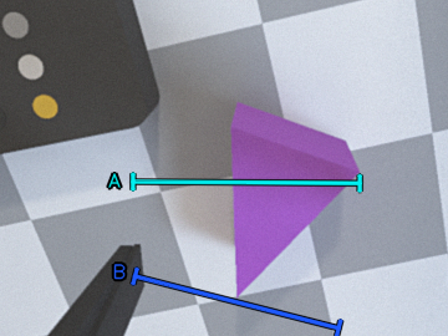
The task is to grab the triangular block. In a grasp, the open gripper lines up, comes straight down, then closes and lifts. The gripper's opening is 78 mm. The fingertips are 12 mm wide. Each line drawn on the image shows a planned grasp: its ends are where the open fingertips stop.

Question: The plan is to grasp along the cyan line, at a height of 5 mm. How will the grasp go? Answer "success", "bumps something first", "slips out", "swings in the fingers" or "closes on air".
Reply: success
